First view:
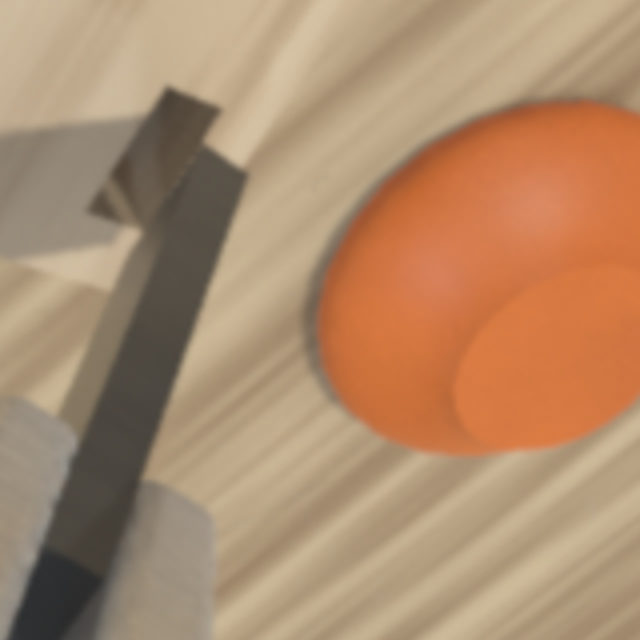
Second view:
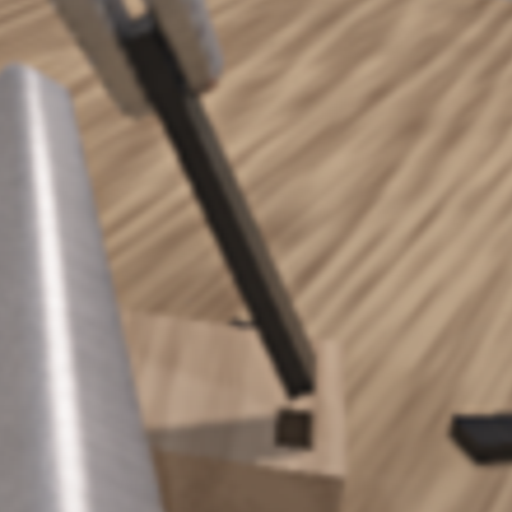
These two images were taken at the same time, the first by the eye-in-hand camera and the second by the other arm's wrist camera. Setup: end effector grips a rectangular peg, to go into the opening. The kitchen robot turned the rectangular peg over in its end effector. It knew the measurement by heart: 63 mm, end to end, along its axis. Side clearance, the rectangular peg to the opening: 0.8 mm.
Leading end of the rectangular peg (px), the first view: (188, 214)
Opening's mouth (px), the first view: (154, 160)
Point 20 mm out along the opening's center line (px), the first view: (228, 308)
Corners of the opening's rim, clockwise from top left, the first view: (166, 85), (224, 108), (142, 231), (84, 212)
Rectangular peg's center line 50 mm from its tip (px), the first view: (66, 520)
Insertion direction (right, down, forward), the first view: [-0.42, -0.76, 0.50]
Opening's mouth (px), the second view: (294, 428)
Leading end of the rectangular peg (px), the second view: (303, 379)
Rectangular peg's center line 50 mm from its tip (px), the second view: (175, 99)
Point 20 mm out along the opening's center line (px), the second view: (314, 313)
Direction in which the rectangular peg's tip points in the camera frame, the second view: [0.41, 0.88, 0.22]
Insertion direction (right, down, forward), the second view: [-0.12, 0.95, 0.28]
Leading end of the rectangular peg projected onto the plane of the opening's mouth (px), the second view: (294, 426)
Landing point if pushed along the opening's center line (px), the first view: (157, 154)
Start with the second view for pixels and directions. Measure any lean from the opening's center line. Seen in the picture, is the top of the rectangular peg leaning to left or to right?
left
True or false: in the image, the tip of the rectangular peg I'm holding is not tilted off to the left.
True
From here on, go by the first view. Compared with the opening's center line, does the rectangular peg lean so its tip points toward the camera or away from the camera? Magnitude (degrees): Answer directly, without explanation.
Away, 25°
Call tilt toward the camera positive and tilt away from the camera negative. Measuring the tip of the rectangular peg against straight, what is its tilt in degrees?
-25°
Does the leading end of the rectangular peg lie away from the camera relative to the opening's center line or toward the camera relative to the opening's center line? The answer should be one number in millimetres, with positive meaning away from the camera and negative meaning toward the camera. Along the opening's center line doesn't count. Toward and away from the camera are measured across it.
0
